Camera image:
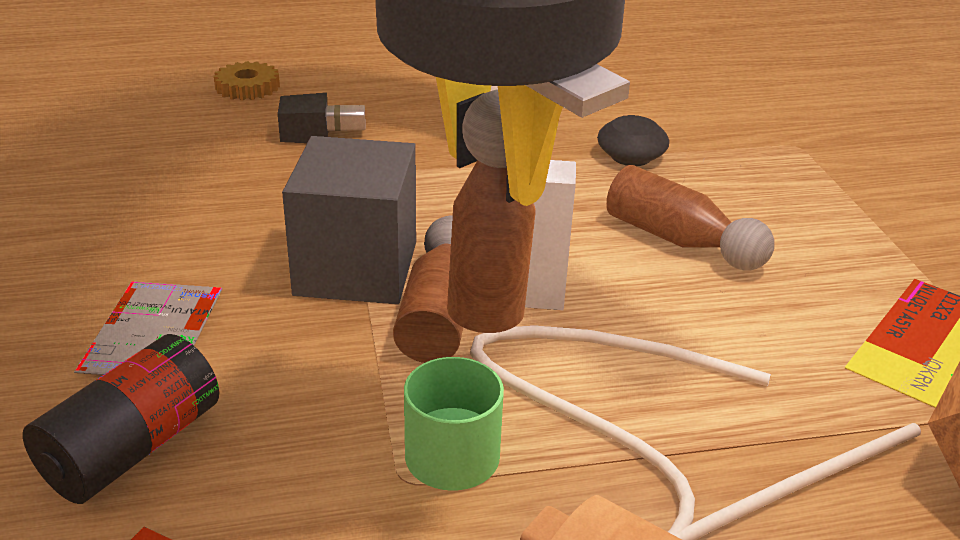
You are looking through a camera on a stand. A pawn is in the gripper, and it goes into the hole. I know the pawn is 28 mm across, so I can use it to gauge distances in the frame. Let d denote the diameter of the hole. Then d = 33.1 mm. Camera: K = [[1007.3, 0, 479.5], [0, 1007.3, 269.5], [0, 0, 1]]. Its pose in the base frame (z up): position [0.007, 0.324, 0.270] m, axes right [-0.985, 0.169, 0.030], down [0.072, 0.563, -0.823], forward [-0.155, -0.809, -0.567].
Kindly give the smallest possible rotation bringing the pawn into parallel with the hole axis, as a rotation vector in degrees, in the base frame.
[-1, 2, 0]
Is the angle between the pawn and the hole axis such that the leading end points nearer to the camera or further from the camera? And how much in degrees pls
Nearer, 1°
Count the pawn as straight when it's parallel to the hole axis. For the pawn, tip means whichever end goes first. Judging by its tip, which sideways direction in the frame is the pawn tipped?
Left
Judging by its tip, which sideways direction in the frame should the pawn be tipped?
Right
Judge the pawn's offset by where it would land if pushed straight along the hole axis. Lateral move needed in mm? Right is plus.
-10.5 mm
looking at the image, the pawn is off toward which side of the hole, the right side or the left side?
the right side
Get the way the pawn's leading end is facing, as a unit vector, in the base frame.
[0.04, 0.01, -1.00]
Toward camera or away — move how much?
20.8 mm toward the camera.
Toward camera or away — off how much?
20.8 mm away from the camera.
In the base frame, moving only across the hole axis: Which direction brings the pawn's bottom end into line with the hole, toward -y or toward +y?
+y
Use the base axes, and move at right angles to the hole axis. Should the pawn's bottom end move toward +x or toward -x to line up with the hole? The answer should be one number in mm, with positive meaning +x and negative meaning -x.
14.1
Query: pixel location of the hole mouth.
(453,388)
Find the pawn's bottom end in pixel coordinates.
(485,310)
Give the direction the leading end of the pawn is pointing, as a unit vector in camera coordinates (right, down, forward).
[-0.07, 0.83, 0.55]
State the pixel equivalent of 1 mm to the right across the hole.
2.8
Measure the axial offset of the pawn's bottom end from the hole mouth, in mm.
19.1 mm
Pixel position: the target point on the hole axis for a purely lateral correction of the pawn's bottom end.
(454,346)
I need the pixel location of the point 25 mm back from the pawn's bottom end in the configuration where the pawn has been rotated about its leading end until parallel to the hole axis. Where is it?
(488,253)
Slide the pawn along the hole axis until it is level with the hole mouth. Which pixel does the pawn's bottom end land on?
(484,351)
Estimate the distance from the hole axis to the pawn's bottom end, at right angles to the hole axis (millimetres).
23.4 mm
